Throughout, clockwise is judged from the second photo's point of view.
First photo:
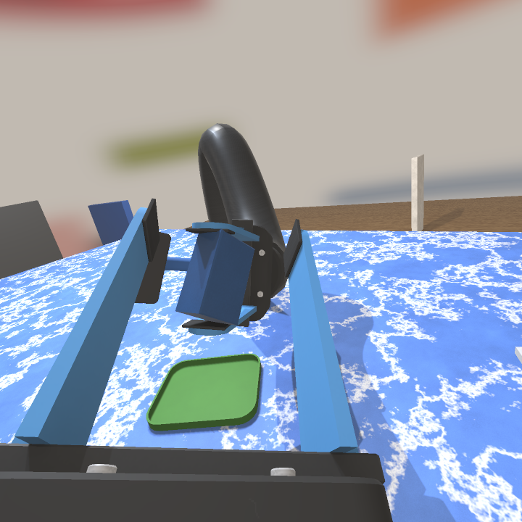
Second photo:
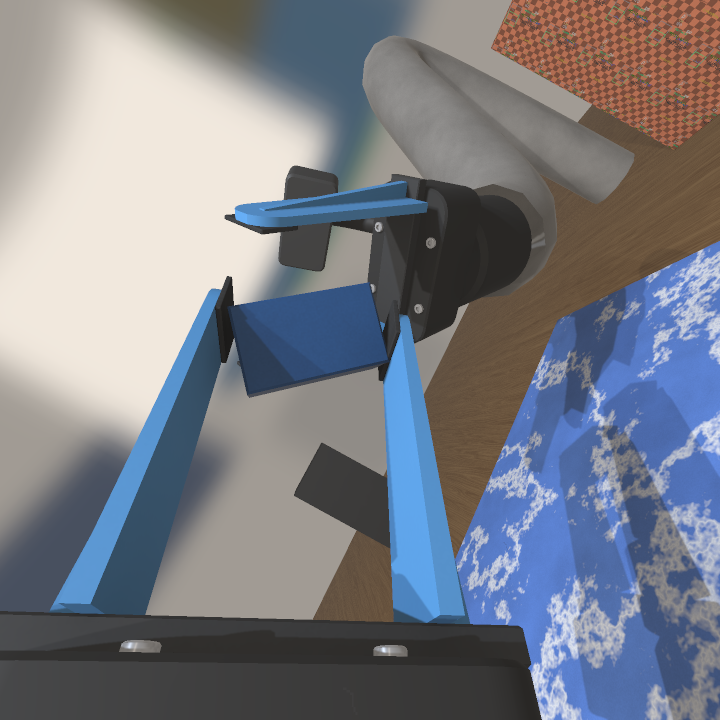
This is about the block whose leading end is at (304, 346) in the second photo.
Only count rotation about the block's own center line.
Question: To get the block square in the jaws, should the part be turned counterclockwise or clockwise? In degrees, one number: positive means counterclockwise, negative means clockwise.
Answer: -20
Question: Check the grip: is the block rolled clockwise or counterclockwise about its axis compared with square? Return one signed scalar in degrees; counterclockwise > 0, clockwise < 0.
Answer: 20
